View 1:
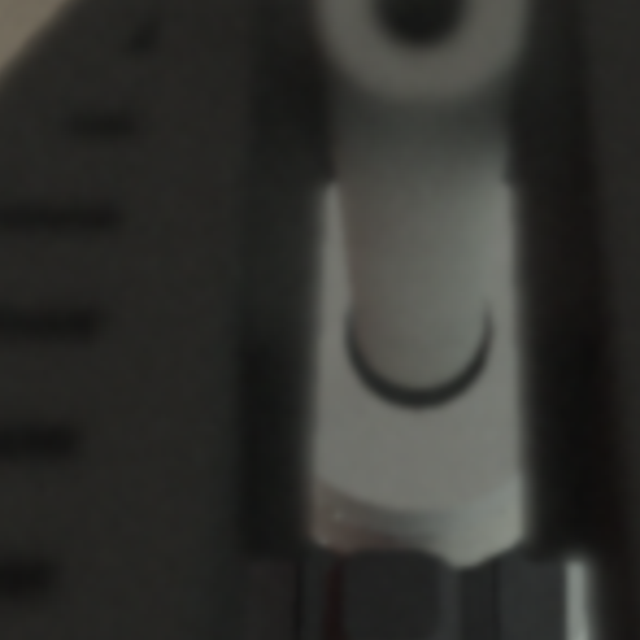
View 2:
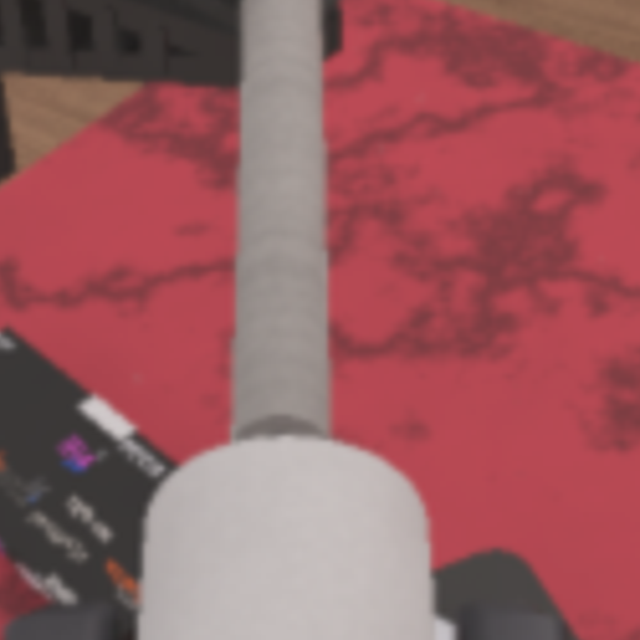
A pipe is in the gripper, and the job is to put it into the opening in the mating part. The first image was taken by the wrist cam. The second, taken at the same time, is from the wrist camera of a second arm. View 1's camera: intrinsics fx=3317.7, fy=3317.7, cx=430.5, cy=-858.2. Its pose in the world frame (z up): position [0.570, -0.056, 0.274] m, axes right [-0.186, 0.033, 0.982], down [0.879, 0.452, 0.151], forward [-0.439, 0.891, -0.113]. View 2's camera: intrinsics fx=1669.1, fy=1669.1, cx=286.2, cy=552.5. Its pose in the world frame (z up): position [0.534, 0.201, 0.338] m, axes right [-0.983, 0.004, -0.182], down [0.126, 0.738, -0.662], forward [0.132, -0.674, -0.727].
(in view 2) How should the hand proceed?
It's lined up and straight, so push it straight in.

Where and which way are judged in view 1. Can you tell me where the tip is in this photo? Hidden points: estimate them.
(418, 318)

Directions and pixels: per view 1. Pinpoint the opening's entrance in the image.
(418, 330)

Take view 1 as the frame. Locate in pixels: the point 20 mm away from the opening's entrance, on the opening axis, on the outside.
(418, 273)

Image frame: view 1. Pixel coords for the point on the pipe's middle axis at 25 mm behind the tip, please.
(418, 239)

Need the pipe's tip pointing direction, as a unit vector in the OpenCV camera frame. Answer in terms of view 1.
[0.00, 0.46, 0.89]

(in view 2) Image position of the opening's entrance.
(286, 534)

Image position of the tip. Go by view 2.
(281, 450)

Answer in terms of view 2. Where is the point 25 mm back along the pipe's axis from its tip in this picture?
(281, 210)

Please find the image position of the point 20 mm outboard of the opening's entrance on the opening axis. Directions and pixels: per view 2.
(286, 320)

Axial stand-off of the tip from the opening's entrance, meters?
0.007 m

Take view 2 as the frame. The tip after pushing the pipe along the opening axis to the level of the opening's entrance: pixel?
(280, 534)

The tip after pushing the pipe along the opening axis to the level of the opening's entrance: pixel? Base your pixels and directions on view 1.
(418, 338)
